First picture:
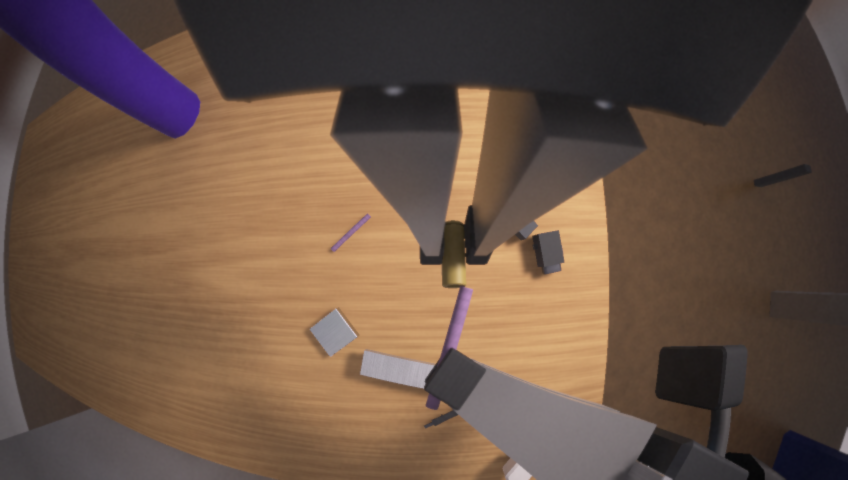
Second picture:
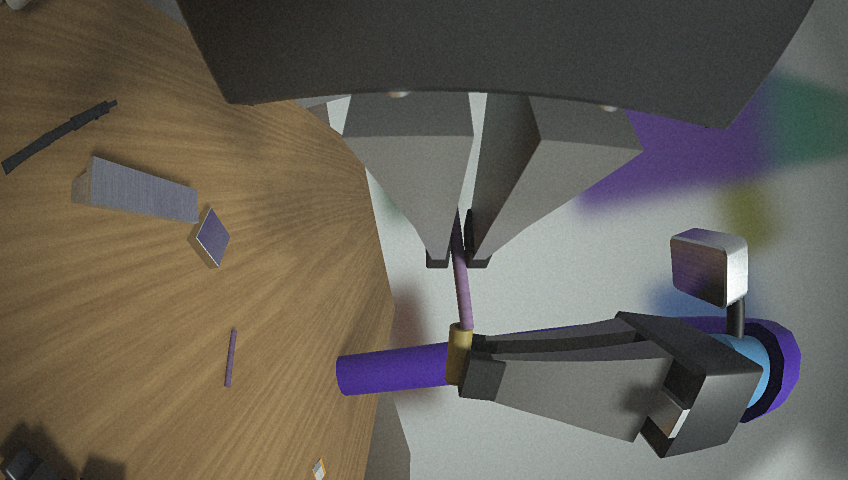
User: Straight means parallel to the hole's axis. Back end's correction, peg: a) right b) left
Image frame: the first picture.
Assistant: a

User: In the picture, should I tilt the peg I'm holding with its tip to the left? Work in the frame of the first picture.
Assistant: Yes

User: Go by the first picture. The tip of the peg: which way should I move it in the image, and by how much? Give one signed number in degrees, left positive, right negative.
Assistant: 17°

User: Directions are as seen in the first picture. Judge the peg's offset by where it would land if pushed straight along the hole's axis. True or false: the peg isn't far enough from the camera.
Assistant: True

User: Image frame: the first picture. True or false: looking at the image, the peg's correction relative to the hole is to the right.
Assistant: False

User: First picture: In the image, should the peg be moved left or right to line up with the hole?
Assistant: Left

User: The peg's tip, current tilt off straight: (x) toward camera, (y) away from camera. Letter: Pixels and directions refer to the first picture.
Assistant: x

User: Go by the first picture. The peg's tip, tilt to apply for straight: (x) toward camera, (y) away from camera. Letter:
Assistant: y

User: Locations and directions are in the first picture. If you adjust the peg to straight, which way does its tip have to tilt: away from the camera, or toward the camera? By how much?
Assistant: Away from the camera, 9 degrees
